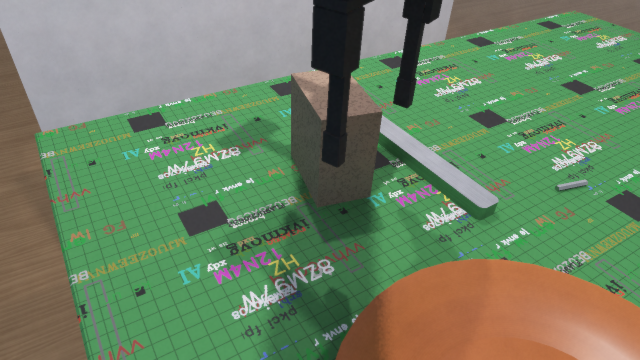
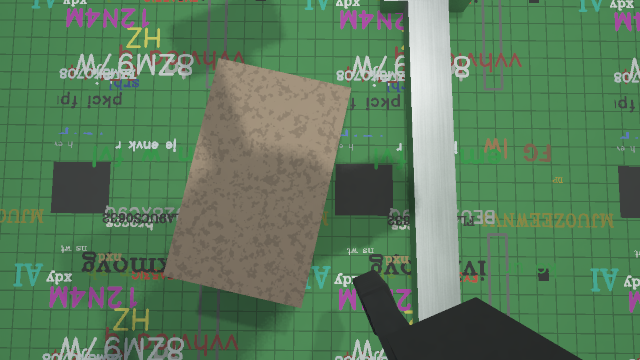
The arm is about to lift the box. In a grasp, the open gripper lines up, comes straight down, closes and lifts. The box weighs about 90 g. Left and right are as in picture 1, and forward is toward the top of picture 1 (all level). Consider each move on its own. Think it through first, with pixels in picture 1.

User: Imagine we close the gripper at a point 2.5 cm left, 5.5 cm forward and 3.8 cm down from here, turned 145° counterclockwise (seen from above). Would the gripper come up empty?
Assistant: Open fingertips: [283, 139] and [379, 124]
Their height above the table: 4.7 cm
Way in: clear.
The fingers overlap it by 4.1 cm from their tips.
Width at the pads: 4.9 cm
Once gripped, the pads press on it head-on.
Weight: about 90 g
Center of mass: [331, 135], 0.2 cm horizontally from the middle of where it's gripped
The pads can hold that.
Answer: No.

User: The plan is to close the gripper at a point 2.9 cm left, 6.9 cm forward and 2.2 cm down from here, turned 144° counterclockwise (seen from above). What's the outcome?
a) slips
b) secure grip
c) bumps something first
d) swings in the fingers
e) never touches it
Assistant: Open fingertips: [279, 114] and [375, 101]
Their height above the table: 6.4 cm
Way in: clear.
The fingers overlap it by 2.4 cm from their tips.
Width at the pads: 5.0 cm
Once gripped, the pads press on it head-on.
Weight: about 90 g
Center of mass: [331, 135], 1.5 cm horizontally from the middle of where it's gripped
The pads can hold that.
Answer: b

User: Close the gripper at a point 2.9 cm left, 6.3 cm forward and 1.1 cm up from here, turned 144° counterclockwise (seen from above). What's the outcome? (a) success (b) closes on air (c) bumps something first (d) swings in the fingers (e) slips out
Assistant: Open fingertips: [278, 82] and [380, 70]
Their height above the table: 9.6 cm
Way in: clear.
Between the pads: nothing. They close 0.9 cm short of it.
Answer: b

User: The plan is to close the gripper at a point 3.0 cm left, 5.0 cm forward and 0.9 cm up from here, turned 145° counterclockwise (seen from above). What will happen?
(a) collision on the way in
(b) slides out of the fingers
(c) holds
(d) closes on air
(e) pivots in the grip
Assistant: Open fingertips: [275, 93] and [380, 79]
Their height above the table: 9.4 cm
Way in: clear.
Between the pads: nothing. They close 0.7 cm short of it.
Answer: d

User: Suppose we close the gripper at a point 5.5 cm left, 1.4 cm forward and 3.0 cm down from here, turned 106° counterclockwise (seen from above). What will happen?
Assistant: Open fingertips: [246, 137] and [351, 162]
Their height above the table: 5.5 cm
Way in: clear.
The fingers overlap it by 3.2 cm from their tips.
They meet a corner or a slope.
That's too steep for friction to hold.
Answer: It slips out as the fingers close.

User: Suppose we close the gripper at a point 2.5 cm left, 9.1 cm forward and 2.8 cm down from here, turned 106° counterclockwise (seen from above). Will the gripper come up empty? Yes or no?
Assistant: Open fingertips: [287, 92] and [379, 111]
Their height above the table: 5.7 cm
Way in: clear.
The fingers overlap it by 3.1 cm from their tips.
They meet a corner or a slope.
That's too steep for friction to hold.
Answer: Yes

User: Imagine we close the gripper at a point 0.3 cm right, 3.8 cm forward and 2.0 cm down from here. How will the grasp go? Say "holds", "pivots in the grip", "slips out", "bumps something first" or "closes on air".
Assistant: Open fingertips: [338, 150] and [394, 105]
Their height above the table: 6.5 cm
Way in: clear.
The fingers overlap it by 2.3 cm from their tips.
They meet a corner or a slope.
That's too steep for friction to hold.
Answer: slips out

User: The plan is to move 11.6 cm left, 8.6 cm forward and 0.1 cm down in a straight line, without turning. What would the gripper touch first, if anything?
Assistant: Path of the gripper's tip: [371, 129] to [231, 73]
Height above the table: 8.5 cm to 8.5 cm
After 2.8 cm, a finger hits the box at [363, 90].
Answer: The box
